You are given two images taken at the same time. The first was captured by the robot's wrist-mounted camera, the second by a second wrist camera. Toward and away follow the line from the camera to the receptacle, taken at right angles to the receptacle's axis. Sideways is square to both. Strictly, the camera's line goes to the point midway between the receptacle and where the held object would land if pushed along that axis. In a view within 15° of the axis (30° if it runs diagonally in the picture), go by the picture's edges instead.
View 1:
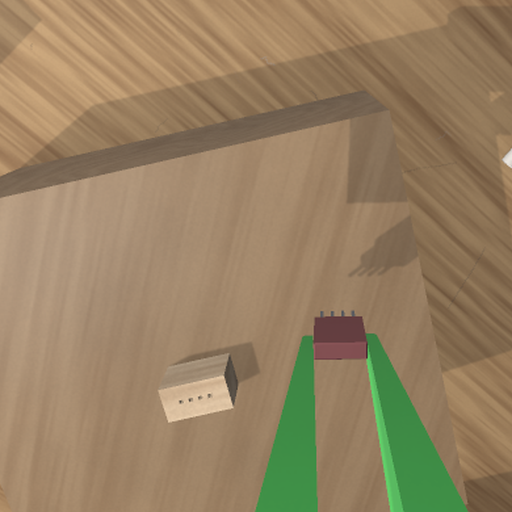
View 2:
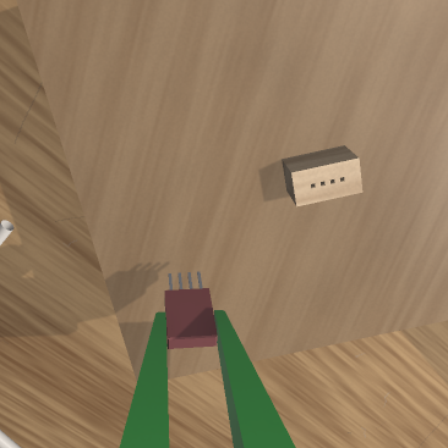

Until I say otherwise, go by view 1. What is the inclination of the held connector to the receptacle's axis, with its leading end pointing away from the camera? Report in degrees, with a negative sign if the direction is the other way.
9
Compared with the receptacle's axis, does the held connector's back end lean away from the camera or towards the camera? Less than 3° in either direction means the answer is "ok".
towards
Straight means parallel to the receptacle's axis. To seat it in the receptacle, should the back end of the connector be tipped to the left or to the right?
right
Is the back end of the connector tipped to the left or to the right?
left
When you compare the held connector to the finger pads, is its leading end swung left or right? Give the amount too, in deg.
2° right
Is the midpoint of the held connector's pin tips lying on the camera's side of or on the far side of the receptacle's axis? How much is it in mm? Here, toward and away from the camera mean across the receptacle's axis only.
29.9 mm to the camera's side
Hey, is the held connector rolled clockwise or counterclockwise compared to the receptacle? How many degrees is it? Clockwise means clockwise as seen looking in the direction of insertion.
12° clockwise
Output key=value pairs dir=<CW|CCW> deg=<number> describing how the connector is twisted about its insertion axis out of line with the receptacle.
dir=CW deg=12
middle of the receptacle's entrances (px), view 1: (195, 399)
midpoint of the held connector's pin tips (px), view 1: (337, 312)
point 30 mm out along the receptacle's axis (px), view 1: (163, 501)
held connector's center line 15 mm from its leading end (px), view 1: (339, 337)
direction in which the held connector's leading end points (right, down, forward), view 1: [-0.01, -0.04, 1.00]
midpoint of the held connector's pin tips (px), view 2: (184, 273)
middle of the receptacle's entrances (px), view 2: (327, 182)
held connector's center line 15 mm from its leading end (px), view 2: (189, 318)
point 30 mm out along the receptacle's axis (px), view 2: (381, 245)
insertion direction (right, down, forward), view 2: [-0.05, -0.31, 0.95]
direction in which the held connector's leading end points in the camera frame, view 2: [-0.08, -0.45, 0.89]
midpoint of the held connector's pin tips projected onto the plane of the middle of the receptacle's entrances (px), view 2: (183, 269)
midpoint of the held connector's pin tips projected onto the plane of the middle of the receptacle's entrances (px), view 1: (337, 308)
